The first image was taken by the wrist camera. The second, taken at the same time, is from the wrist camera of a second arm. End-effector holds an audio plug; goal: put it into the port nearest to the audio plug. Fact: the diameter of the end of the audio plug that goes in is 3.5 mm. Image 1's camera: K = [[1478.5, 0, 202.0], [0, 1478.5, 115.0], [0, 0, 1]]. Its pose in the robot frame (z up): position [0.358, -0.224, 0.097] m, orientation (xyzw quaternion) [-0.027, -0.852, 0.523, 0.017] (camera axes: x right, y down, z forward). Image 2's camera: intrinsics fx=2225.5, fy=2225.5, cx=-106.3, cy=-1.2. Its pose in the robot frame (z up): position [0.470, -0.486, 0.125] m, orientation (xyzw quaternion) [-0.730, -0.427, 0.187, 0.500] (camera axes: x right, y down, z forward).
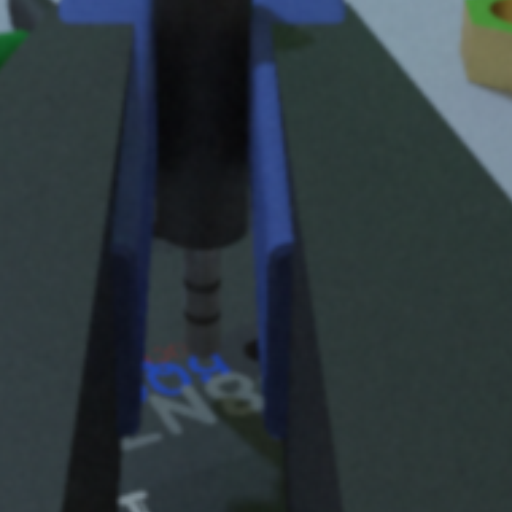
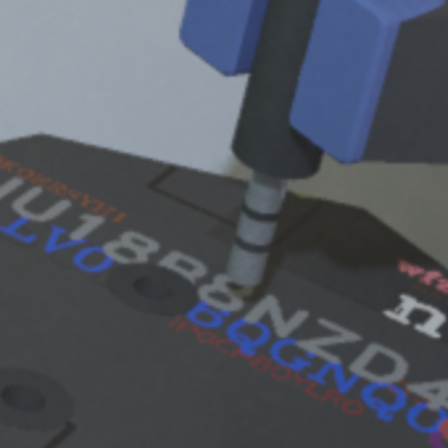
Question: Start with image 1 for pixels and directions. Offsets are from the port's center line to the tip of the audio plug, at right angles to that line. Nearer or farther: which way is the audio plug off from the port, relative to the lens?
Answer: Nearer
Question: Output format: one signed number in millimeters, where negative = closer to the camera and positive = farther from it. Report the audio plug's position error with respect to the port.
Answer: -5.6
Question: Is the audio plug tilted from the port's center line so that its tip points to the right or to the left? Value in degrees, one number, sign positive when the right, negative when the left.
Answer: 0
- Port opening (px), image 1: (263, 350)
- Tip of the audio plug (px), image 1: (202, 351)
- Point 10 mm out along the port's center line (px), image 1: (265, 265)
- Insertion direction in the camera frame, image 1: [0.00, 0.89, 0.45]
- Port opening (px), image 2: (153, 288)
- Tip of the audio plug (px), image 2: (242, 280)
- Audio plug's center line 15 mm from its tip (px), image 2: (277, 147)
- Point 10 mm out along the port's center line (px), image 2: (174, 202)
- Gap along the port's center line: 3.8 mm
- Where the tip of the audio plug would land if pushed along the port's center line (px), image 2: (233, 312)
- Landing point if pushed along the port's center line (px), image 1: (202, 383)
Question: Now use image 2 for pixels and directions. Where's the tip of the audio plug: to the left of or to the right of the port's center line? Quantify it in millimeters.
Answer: Right, 8.1 mm
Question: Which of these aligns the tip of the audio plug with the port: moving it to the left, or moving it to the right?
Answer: Left
